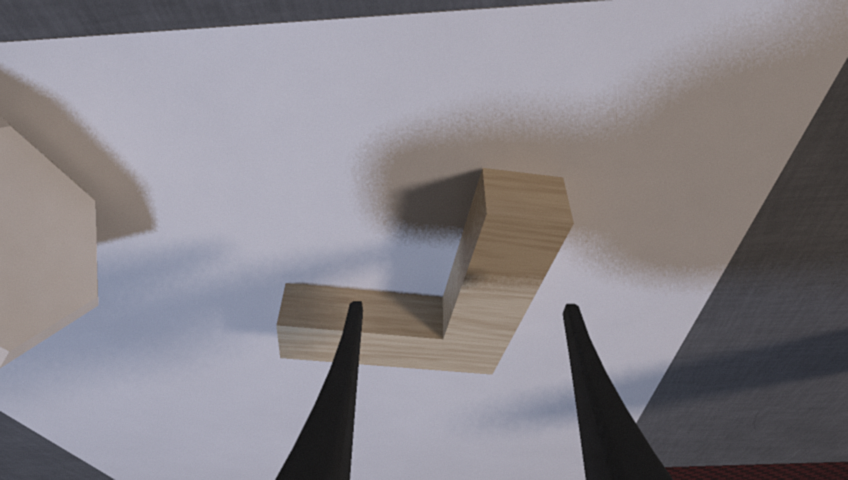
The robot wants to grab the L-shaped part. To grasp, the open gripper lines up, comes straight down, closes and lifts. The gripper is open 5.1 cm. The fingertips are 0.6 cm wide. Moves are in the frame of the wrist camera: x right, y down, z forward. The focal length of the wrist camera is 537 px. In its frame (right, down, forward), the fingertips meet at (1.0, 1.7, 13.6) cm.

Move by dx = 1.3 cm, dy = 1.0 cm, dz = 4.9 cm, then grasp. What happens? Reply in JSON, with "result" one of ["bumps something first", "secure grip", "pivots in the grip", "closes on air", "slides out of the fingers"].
{"result": "bumps something first"}
